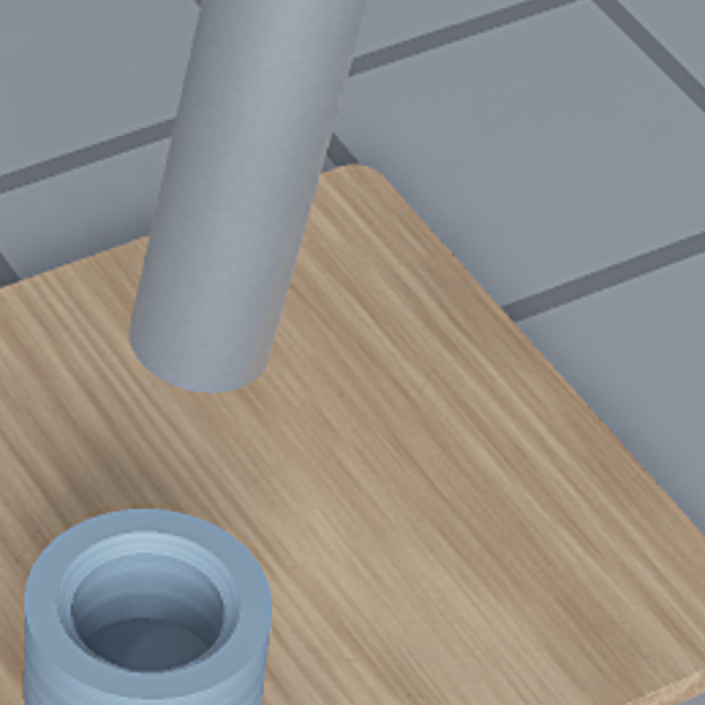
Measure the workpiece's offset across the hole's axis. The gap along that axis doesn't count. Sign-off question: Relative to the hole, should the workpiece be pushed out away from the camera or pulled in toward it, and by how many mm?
In toward the camera, 5.3 mm
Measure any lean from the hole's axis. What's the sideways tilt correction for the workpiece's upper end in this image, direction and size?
Left, 7°
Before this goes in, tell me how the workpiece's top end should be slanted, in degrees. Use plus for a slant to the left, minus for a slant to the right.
+7°
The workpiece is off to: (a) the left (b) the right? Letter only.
b
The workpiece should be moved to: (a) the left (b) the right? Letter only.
a
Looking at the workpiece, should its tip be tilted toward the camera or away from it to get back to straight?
away
